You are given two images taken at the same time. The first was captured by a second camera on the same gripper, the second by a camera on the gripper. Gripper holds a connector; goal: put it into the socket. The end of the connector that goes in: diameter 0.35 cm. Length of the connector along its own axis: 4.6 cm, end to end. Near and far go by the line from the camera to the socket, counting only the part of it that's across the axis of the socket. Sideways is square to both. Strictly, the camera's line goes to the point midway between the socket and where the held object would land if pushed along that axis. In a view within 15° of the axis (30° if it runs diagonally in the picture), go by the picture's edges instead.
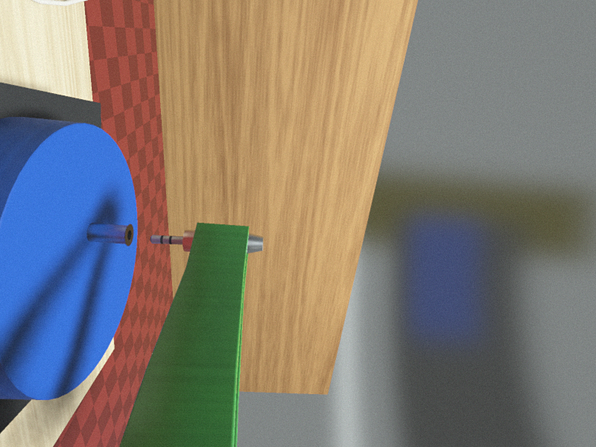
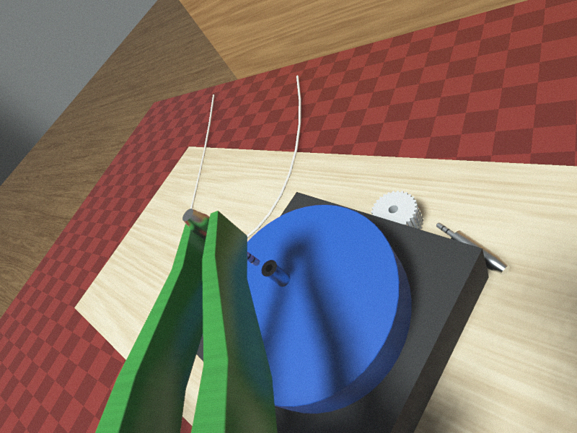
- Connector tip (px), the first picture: (151, 239)
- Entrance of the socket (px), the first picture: (129, 235)
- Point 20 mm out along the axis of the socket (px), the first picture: (178, 238)
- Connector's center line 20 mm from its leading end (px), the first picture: (200, 241)
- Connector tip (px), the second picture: (257, 263)
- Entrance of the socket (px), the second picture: (269, 268)
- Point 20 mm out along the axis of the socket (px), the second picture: (246, 250)
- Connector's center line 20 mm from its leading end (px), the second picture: (230, 244)
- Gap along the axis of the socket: 9 mm
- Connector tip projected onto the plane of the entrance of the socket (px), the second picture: (268, 271)
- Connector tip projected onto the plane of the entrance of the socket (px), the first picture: (127, 237)
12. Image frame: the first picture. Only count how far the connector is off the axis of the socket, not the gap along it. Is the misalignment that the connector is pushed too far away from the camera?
No
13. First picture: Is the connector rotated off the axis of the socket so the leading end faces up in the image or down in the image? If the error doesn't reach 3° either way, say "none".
none
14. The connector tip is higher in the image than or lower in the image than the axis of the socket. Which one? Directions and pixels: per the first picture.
Lower
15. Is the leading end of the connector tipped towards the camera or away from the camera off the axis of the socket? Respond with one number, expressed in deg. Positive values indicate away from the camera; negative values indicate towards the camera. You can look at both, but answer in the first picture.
3
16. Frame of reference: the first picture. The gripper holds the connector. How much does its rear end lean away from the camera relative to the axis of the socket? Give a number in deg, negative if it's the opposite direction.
-3
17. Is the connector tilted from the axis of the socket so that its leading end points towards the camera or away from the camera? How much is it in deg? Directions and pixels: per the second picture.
2° towards
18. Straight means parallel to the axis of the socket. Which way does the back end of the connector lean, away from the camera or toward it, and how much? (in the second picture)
Away from the camera, 2 degrees.
